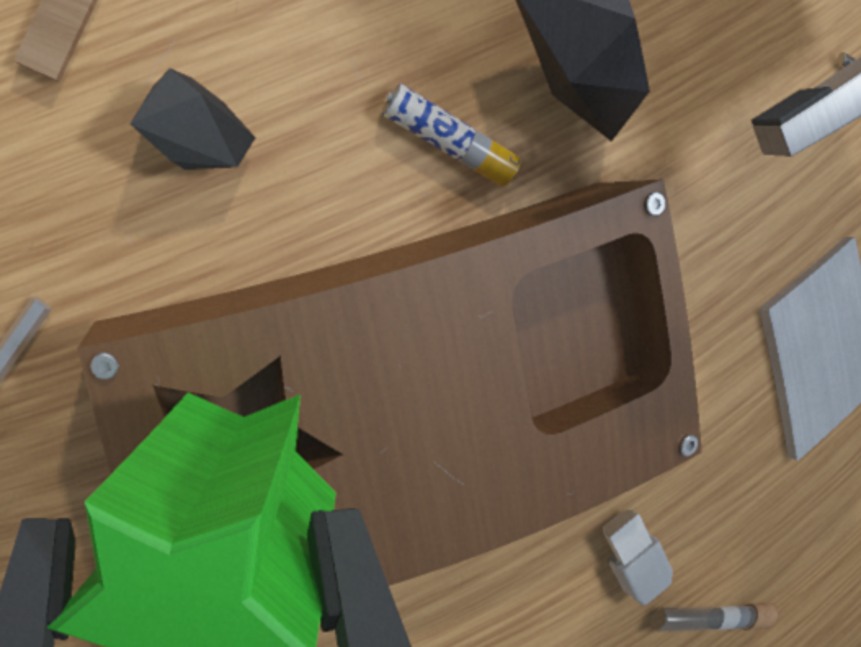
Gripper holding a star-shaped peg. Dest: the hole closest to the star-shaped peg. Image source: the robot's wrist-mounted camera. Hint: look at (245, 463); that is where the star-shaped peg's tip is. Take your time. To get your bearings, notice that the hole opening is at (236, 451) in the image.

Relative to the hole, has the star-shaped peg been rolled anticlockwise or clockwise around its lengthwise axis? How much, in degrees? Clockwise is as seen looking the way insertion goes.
12 degrees clockwise
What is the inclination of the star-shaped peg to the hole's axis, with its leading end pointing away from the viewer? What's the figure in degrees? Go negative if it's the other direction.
4
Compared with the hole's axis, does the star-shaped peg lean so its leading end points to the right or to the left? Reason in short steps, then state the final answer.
Leading end at (245, 463)
50 mm back along its center line: (201, 557)
If it were straight, that would be at (269, 561)
The difference has a component of 66.2 px to the left
At about 5.89 px/mm, that's 66.2 / 5.89 = 11.2 mm
Its rear end leans asin(11.2 / 50) = 13° that way, so its leading end points to the right
Answer: Right
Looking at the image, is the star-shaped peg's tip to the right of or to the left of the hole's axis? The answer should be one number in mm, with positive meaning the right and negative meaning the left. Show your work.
Leading end at (245, 463), hole at (236, 451)
Gap along the axis ≈ 8.0 mm
Pushed straight in, it lands at (243, 452)
Its miss has a component of 6.4 px to the right
Scale that way ≈ 4.14 px/mm
Offset = 6.4 / 4.14 = 1.5 mm
Answer: 1.5
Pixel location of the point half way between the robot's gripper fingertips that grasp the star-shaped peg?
(191, 528)
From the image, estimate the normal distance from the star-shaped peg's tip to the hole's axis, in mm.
1.7
